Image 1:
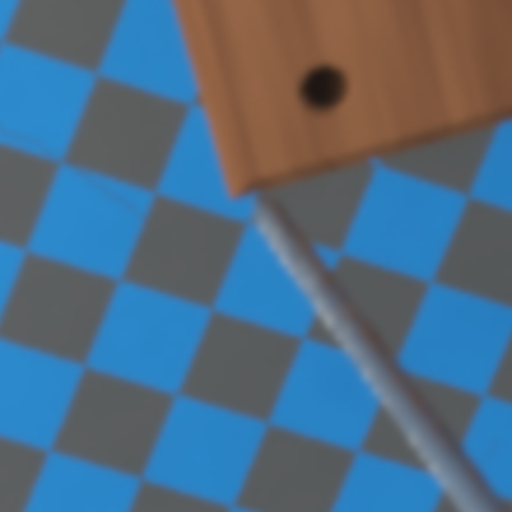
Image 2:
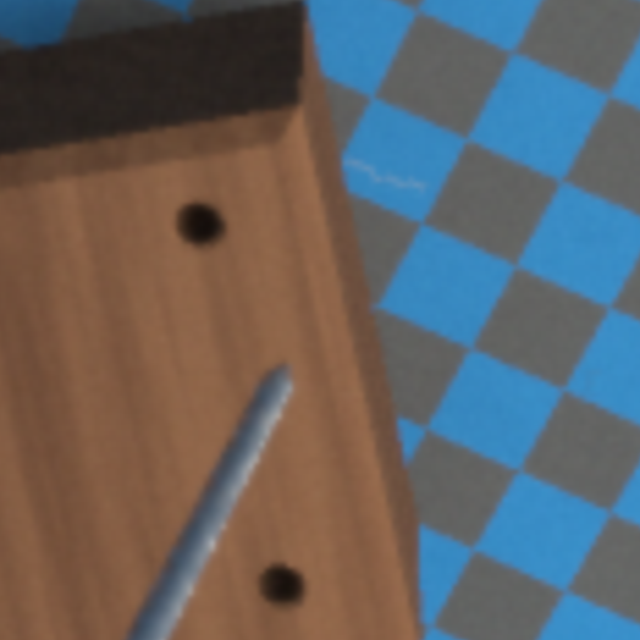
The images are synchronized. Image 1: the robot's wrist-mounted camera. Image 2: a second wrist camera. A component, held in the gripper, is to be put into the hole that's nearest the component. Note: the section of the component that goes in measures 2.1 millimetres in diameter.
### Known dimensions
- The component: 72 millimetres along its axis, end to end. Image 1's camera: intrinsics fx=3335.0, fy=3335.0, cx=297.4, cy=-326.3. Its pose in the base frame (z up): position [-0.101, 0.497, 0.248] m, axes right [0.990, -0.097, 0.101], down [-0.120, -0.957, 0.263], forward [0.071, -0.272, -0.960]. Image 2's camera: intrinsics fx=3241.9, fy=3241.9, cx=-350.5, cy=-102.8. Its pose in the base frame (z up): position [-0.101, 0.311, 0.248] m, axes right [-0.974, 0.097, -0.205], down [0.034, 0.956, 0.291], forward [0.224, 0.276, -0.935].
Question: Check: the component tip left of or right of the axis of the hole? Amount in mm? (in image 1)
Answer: Left, 6.5 mm
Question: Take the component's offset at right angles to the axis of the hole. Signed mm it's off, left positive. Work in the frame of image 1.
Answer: 6.5 mm
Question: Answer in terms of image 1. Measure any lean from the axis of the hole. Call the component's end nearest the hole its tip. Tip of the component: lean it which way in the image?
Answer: Right
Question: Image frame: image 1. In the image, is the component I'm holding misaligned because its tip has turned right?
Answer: No
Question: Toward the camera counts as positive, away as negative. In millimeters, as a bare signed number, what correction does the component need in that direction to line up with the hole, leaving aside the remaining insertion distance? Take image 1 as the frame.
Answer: -2.5
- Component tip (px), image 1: (256, 197)
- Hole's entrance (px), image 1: (326, 89)
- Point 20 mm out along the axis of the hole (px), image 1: (359, 205)
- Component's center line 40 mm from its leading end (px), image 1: (458, 474)
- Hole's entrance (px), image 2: (197, 225)
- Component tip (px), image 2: (286, 364)
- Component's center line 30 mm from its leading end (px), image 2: (175, 580)
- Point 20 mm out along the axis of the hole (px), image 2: (182, 341)
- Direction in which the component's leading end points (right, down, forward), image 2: [0.39, -0.29, 0.87]
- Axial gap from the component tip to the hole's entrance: 20.2 mm
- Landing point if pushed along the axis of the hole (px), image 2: (292, 245)
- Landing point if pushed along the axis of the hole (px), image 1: (231, 80)
